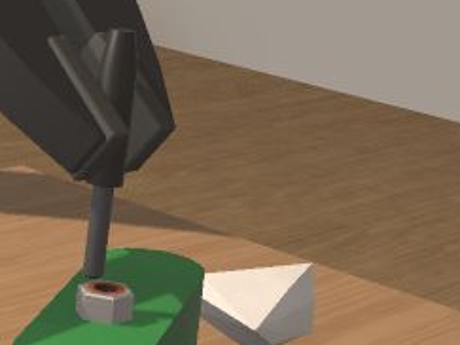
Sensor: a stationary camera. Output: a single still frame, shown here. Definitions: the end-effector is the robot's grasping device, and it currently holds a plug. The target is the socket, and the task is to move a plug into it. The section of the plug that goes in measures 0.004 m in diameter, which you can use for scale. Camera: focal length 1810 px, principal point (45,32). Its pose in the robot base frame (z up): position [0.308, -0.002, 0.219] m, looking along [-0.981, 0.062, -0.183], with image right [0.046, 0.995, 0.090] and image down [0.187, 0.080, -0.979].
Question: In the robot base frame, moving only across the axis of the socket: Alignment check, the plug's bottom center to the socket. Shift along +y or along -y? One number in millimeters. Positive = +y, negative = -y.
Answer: +2

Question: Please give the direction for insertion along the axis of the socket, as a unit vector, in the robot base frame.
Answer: [0.00, 0.00, -1.00]

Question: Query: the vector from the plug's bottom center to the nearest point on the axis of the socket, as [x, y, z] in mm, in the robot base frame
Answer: [2.5, 2.5, 0.0]

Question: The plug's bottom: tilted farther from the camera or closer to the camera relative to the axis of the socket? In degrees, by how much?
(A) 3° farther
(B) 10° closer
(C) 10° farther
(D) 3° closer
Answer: D

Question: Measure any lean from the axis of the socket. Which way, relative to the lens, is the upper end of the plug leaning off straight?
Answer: Away from the lens

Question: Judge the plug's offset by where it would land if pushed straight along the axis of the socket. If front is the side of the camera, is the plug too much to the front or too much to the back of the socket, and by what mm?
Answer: Too much to the back, 2 mm.
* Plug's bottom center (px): (92,276)
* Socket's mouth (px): (106,288)
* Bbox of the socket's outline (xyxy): [94, 284, 118, 292]
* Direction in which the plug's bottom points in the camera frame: [-0.12, 0.99, 0.13]
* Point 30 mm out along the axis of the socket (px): (122,131)
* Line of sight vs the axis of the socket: 72°
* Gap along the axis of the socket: 1 mm
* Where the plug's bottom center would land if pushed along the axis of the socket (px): (92,283)
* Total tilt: 4°
